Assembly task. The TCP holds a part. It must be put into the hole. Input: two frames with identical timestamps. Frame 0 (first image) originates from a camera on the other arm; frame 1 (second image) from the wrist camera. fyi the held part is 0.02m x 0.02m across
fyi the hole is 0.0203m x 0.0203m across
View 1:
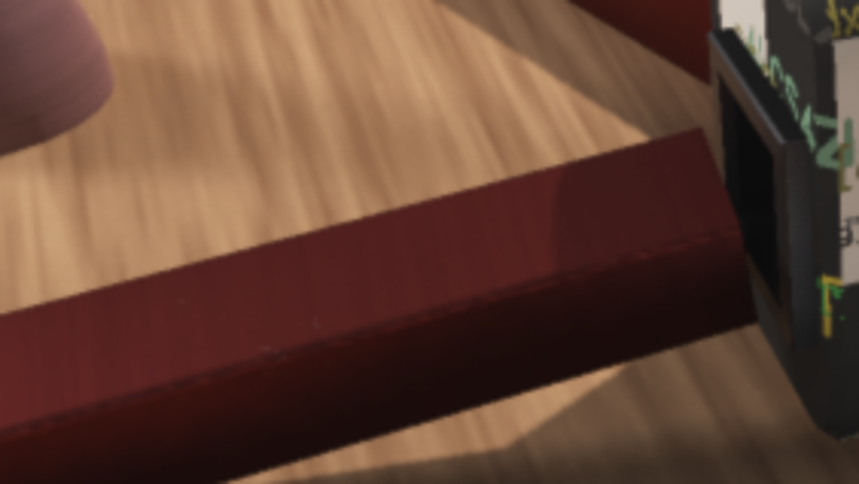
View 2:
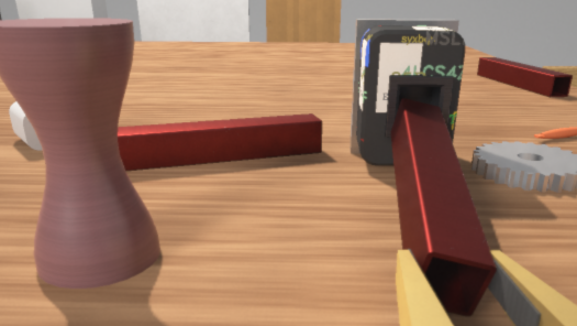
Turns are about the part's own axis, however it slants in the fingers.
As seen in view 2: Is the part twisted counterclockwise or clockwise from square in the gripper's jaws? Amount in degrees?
clockwise, 11 degrees
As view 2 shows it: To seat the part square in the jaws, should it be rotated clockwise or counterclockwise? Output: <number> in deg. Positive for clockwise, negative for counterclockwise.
-11
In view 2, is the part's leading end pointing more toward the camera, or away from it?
away
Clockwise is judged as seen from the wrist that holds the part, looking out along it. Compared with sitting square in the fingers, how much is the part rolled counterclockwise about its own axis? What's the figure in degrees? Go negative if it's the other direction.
-11
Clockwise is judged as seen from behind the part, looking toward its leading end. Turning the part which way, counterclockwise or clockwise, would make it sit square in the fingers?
counterclockwise
